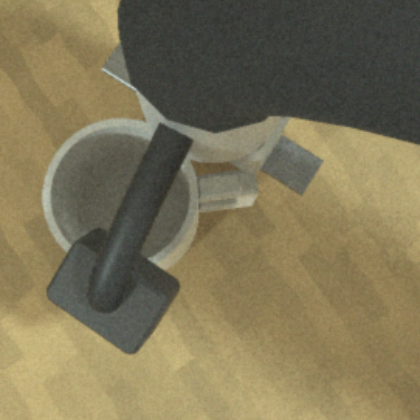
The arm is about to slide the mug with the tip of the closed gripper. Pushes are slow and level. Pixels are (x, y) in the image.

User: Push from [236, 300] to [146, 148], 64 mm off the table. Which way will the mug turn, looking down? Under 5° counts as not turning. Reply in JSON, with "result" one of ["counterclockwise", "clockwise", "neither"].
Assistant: {"result": "counterclockwise"}
